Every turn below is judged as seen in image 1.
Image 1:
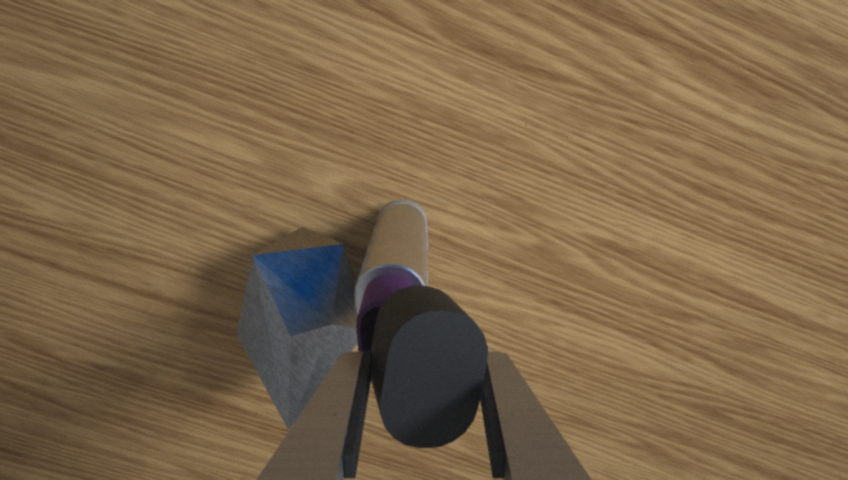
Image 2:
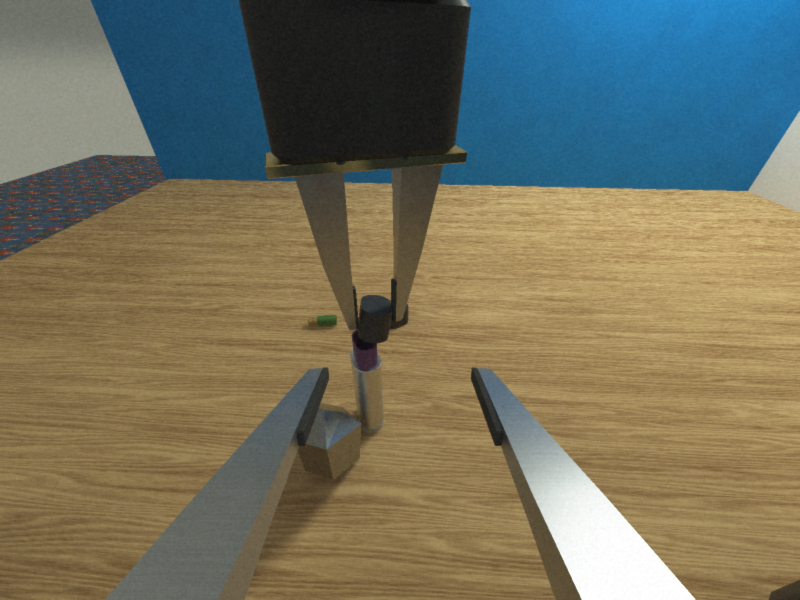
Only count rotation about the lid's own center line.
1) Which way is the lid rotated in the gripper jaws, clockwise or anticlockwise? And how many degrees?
Clockwise, 10.2 deg
